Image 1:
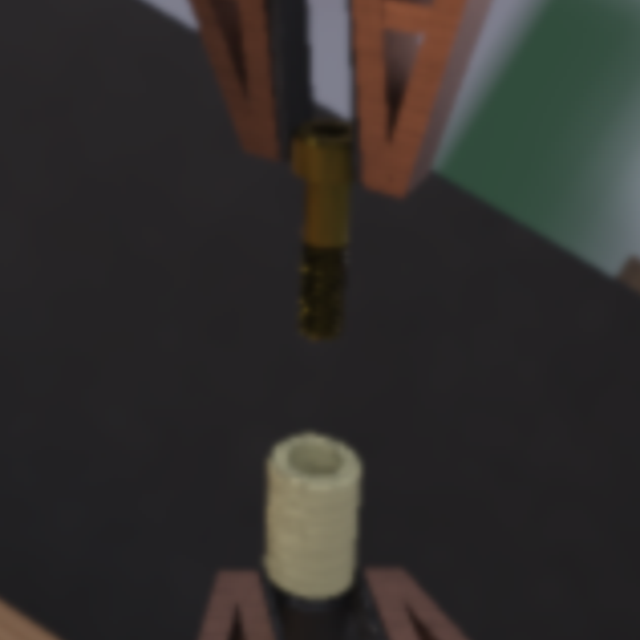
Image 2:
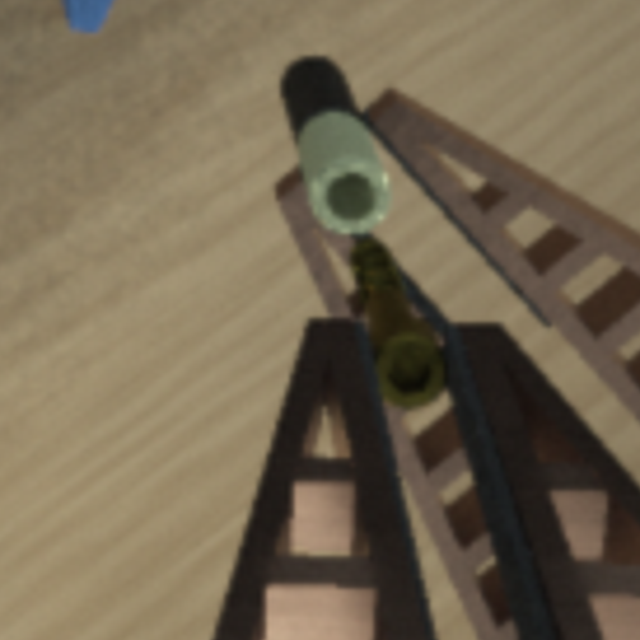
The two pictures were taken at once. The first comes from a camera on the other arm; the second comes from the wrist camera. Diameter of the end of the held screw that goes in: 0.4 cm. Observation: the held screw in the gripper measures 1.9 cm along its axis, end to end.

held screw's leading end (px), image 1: (320,330)
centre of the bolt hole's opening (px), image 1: (315,459)
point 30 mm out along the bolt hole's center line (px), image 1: (331,148)
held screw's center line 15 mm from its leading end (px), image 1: (328,171)
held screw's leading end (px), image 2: (369,258)
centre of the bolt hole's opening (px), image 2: (351,197)
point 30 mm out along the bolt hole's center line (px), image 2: (410,368)
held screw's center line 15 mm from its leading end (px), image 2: (401,349)
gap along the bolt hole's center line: 12.8 mm
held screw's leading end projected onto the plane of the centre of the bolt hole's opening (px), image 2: (348,195)
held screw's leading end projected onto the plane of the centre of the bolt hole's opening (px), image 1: (313,456)

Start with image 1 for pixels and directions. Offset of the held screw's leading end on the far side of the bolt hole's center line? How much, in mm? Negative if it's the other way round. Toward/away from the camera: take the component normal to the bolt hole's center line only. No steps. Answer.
0.4

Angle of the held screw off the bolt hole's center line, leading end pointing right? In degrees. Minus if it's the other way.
0
